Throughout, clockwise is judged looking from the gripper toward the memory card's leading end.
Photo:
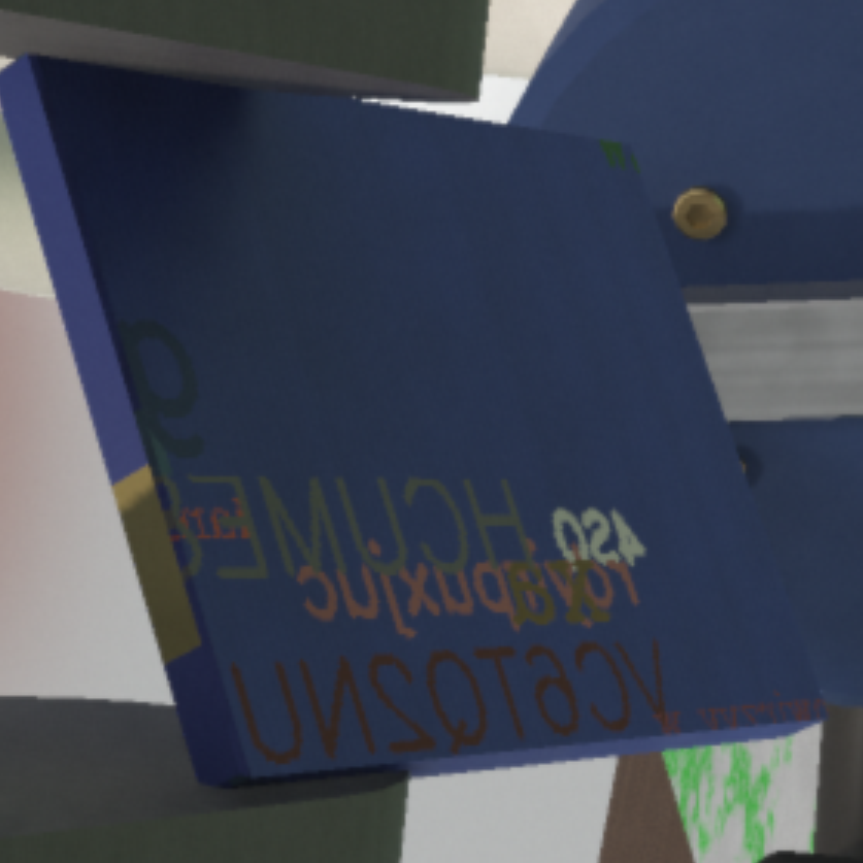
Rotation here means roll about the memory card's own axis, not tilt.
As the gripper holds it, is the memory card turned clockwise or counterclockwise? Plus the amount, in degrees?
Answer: Counterclockwise, 30 deg

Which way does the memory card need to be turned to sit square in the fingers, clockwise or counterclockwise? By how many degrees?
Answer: Clockwise, 30 deg
